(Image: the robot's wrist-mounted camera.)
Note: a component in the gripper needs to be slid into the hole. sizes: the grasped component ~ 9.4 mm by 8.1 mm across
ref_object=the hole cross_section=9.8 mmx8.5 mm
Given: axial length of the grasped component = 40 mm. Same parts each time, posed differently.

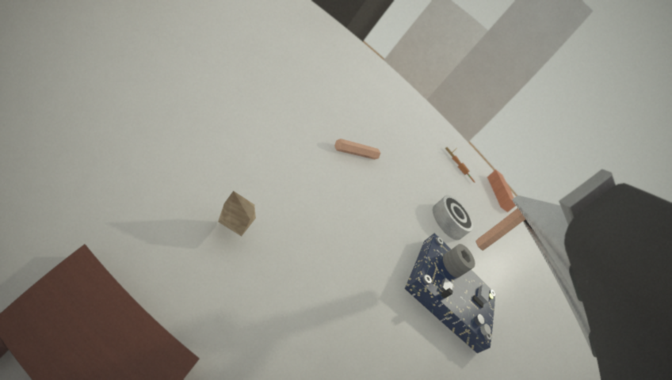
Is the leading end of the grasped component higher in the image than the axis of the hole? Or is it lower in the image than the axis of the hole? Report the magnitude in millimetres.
higher, 1 mm
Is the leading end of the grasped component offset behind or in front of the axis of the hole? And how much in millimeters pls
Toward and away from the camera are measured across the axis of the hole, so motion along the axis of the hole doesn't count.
behind, 1 mm
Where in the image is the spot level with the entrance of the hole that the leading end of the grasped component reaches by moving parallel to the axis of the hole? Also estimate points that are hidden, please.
[466, 254]
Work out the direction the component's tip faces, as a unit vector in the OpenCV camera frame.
[-0.54, 0.62, 0.57]

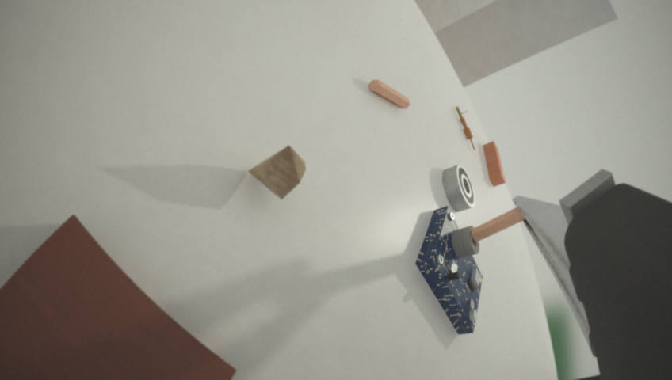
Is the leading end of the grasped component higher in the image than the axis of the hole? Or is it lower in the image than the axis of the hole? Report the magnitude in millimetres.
higher, 3 mm
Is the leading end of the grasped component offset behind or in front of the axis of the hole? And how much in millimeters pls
in front, 2 mm
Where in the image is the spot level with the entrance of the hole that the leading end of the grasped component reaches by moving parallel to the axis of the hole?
[472, 236]
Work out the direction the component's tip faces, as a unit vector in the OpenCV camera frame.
[-0.62, 0.45, 0.64]

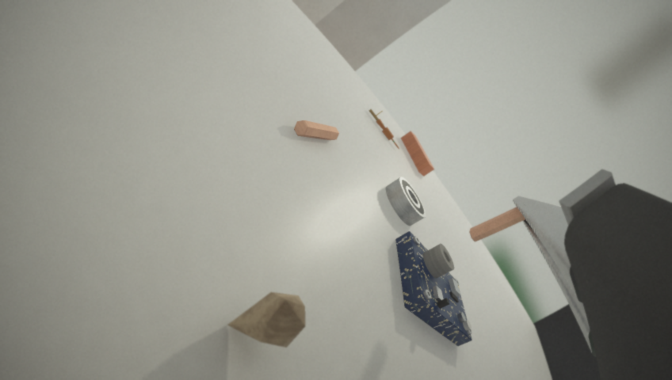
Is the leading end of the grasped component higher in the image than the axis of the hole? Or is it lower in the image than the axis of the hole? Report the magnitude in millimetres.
higher, 4 mm
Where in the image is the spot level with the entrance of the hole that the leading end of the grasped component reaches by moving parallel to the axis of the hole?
[445, 250]
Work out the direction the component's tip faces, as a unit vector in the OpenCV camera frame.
[-0.72, 0.43, 0.54]

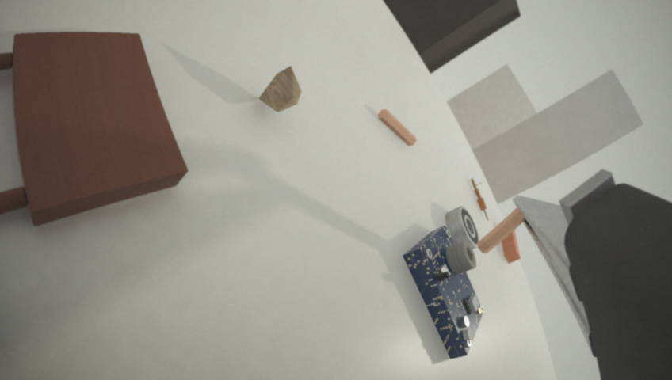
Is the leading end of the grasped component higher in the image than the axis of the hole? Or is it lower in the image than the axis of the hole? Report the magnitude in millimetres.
0 mm
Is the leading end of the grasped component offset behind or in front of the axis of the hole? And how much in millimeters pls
behind, 4 mm
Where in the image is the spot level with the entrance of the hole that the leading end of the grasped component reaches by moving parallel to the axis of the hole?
[471, 252]
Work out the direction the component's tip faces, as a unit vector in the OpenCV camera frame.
[-0.56, 0.68, 0.48]

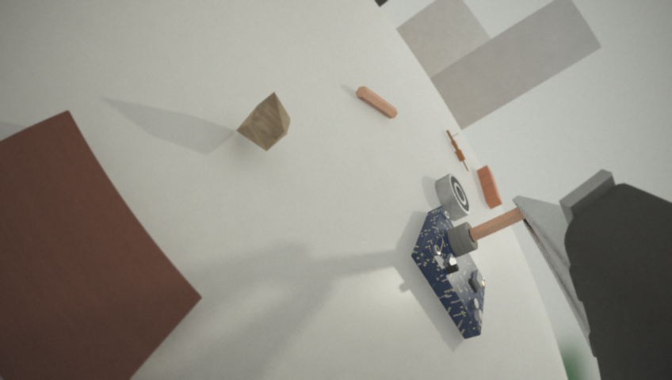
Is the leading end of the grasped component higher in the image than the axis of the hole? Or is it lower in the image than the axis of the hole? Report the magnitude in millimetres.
0 mm
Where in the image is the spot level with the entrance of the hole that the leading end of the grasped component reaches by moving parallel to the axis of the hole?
[471, 235]
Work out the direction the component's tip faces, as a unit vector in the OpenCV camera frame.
[-0.72, 0.43, 0.54]
